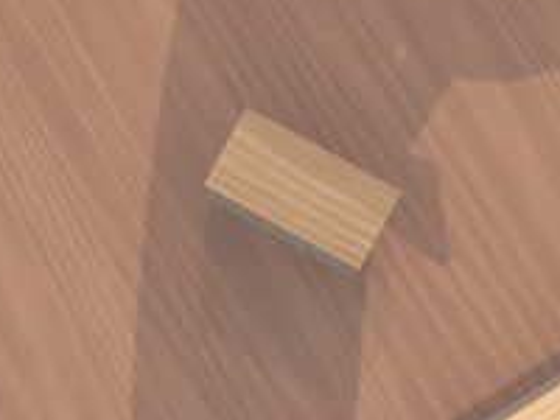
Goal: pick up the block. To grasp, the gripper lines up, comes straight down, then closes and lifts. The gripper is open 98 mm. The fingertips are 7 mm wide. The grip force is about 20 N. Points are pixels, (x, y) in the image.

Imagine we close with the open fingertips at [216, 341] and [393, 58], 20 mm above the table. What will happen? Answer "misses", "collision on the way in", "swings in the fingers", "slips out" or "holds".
holds
